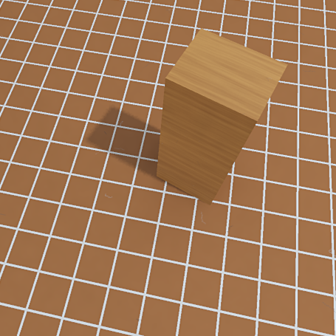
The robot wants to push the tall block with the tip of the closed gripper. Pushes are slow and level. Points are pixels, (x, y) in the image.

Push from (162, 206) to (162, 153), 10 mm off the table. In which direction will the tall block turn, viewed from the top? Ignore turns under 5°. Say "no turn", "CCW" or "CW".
CW
